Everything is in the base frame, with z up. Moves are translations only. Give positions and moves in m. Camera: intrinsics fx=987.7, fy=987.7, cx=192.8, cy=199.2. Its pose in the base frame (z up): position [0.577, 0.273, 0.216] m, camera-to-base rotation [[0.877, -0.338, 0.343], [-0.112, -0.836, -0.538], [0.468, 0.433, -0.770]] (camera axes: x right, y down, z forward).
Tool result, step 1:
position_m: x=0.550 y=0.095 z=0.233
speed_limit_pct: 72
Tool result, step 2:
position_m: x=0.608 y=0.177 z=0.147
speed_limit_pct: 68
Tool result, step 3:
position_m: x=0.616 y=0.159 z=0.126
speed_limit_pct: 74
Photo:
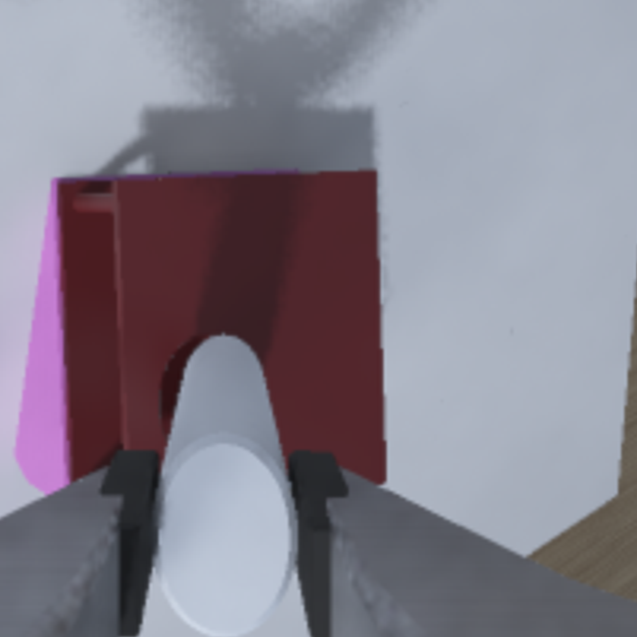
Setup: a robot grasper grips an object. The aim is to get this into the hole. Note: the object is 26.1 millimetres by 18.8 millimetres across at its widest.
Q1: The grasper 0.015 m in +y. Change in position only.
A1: x=0.000 y=0.015 z=0.000
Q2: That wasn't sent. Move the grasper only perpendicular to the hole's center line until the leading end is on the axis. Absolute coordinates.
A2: x=0.616 y=0.155 z=0.128
